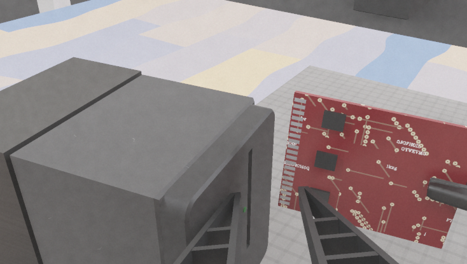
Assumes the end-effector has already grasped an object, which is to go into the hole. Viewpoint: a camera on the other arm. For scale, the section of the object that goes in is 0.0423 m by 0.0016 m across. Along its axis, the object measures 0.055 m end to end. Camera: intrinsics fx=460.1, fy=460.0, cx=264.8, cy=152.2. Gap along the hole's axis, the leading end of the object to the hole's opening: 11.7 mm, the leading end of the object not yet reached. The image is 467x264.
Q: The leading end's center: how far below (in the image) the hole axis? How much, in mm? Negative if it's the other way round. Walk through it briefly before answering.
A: Leading end at (286, 151), hole at (249, 202)
Gap along the axis ≈ 11.7 mm
Pushed straight in, it lands at (252, 143)
Its miss has a component of 57.5 px up in the image
Scale that way ≈ 2.9 px/mm
Offset = 57.5 / 2.9 = 19.8 mm
Final answer: -19.8
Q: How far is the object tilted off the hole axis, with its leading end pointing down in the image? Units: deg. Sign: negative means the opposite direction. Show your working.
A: Leading end at (286, 151)
30 mm back along its center line: (378, 173)
If it were straight, that would be at (378, 173)
The difference has a component of 0.8 px up in the image
At about 3.23 px/mm, that's 0.8 / 3.23 = 0.2 mm
Its back end leans asin(0.2 / 30) = 0° that way
Final answer: 0
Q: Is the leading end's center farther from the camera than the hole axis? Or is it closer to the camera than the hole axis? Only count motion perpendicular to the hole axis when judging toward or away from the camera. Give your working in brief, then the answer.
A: Leading end at (286, 151), hole at (249, 202)
Gap along the axis ≈ 11.7 mm
Pushed straight in, it lands at (252, 143)
Its miss has a component of 11.4 px closer to the camera
Scale that way ≈ 0.9 px/mm
Offset = 11.4 / 0.9 = 12.7 mm
Final answer: Closer
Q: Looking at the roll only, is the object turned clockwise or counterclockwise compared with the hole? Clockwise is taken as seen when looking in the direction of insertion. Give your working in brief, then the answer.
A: Across its leading end, its midline runs from (278, 203) to (294, 91)
Matched to the hole, that would run from (279, 201) to (293, 93)
So it's rolled about 4° clockwise
Final answer: Clockwise
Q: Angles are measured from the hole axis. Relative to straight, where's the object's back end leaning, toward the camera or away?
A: It's leaning away from the camera.
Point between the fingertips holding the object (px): (429, 181)
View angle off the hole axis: 73°
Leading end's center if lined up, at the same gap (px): (280, 211)
